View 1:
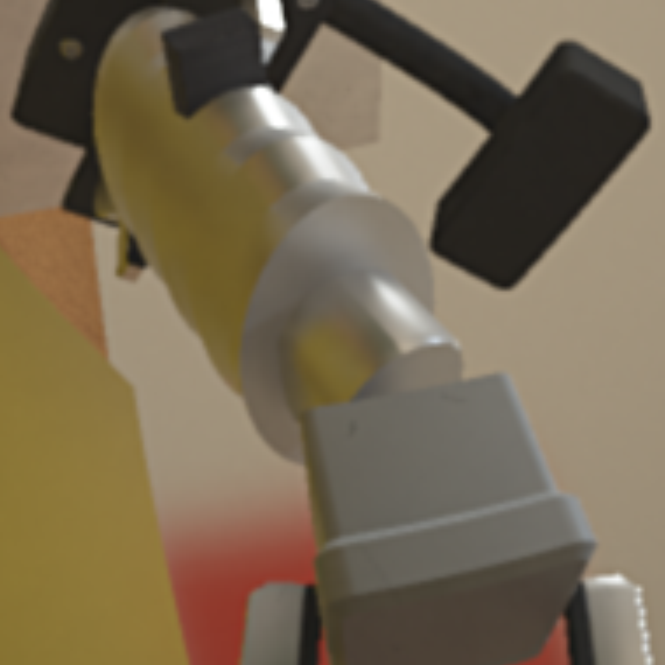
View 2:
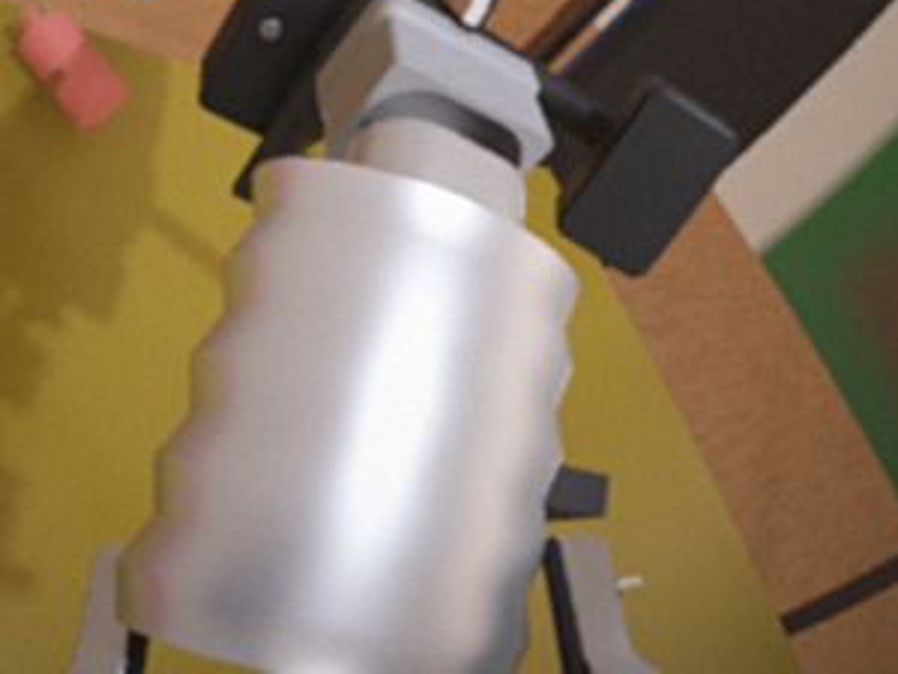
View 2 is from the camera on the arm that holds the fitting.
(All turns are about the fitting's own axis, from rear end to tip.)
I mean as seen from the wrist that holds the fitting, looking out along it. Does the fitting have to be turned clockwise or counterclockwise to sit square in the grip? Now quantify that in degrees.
counterclockwise, 29°
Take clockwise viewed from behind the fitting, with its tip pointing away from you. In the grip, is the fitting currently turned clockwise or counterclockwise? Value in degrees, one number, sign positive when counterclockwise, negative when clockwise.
-29
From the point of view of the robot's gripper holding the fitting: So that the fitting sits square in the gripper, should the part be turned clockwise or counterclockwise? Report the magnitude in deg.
counterclockwise, 29°
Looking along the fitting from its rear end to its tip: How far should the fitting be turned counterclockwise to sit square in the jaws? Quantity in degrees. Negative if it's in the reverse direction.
+29
